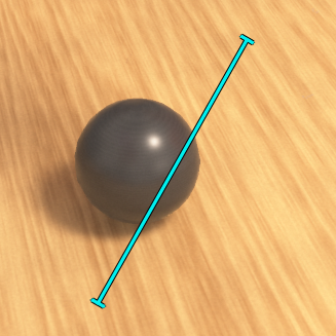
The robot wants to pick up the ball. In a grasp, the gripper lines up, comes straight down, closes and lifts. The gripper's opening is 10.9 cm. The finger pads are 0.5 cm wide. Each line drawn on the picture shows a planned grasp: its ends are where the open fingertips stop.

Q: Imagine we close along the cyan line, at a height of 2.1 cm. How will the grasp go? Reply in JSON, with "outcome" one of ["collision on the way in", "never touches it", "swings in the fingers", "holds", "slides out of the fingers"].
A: {"outcome": "slides out of the fingers"}
